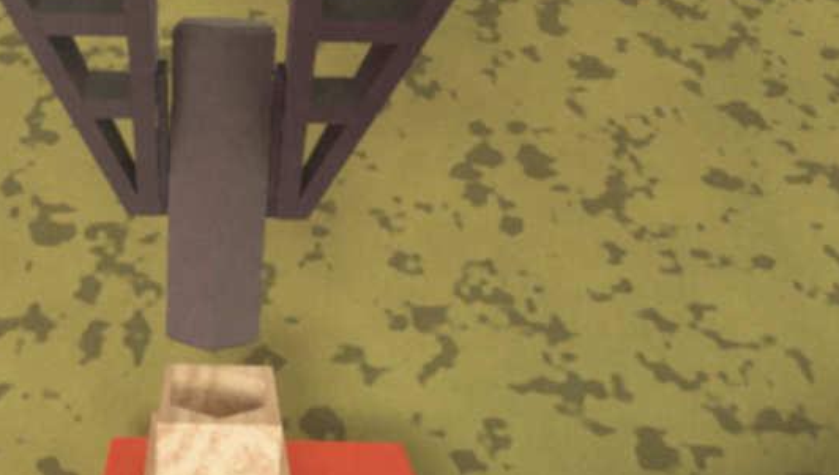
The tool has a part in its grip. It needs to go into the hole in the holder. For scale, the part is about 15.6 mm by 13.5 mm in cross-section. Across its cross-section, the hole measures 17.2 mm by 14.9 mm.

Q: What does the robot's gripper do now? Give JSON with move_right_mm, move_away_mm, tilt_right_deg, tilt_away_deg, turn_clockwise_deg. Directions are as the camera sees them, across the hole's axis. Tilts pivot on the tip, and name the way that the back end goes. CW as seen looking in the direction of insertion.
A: {"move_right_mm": 1.2, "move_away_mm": 4.6, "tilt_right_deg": -1, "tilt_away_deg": 3, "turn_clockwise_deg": -1}

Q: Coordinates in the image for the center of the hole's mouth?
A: [218, 392]

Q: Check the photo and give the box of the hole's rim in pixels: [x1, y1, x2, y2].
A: [170, 370, 267, 417]

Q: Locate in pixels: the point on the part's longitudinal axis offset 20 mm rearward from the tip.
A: [217, 203]

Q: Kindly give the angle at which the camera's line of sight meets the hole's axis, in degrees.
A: 64

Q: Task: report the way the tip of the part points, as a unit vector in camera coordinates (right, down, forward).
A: [-0.04, 0.95, 0.29]

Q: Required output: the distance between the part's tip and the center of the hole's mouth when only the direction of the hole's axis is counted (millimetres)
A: 12.2

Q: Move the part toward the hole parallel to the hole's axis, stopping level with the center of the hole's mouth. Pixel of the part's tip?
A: [210, 406]
